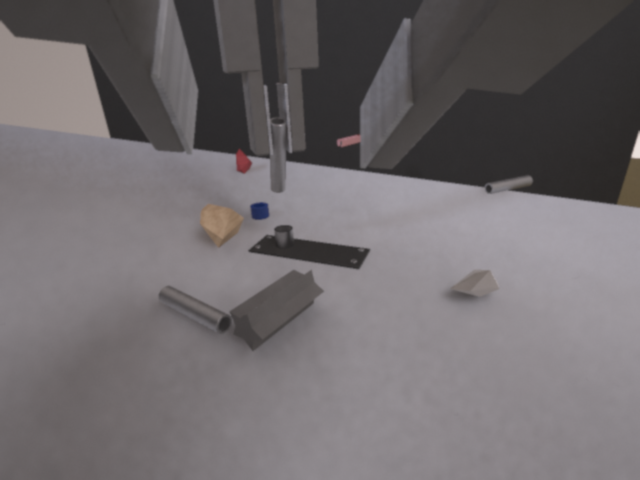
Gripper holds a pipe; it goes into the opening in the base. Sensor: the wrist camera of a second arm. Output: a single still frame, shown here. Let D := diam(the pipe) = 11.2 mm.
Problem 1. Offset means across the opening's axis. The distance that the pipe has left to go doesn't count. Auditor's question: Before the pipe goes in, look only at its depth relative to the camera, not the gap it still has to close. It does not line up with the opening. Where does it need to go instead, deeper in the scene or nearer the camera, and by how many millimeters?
Nearer the camera, 4.2 mm
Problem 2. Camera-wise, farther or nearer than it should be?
Farther
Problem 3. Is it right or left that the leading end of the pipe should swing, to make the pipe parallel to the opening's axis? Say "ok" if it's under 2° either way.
Right
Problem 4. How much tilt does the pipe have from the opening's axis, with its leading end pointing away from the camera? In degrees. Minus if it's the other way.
19
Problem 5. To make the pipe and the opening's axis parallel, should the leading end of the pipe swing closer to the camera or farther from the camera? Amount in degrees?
Closer, 19°
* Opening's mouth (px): [283, 228]
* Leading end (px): [278, 188]
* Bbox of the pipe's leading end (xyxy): [270, 183, 285, 192]
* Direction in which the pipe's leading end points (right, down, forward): [-0.07, 0.72, 0.69]
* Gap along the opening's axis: 30.8 mm
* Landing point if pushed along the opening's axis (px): [281, 226]
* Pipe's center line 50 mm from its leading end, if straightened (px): [271, 118]
